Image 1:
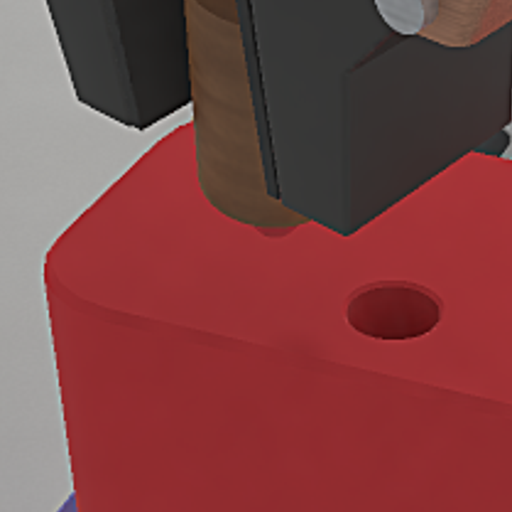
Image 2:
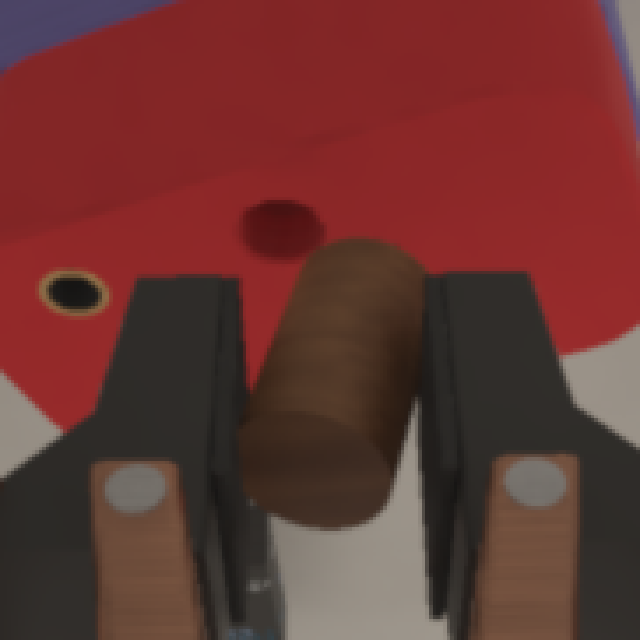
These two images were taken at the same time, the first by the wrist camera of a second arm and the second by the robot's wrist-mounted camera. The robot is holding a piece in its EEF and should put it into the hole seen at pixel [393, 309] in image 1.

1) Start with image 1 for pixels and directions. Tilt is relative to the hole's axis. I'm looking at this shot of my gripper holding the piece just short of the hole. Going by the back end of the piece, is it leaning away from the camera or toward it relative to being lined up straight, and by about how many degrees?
Toward the camera, 16.4°

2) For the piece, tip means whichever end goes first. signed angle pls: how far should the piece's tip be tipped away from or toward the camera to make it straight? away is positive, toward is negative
-16.4°

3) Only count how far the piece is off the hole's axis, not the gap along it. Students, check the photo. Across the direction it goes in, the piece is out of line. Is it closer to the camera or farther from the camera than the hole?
Farther

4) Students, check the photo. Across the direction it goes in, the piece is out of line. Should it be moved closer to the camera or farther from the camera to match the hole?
Closer

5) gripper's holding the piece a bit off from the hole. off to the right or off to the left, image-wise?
to the left

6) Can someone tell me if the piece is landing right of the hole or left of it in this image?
It's landing left of it.

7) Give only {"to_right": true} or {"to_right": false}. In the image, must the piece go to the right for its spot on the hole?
{"to_right": true}
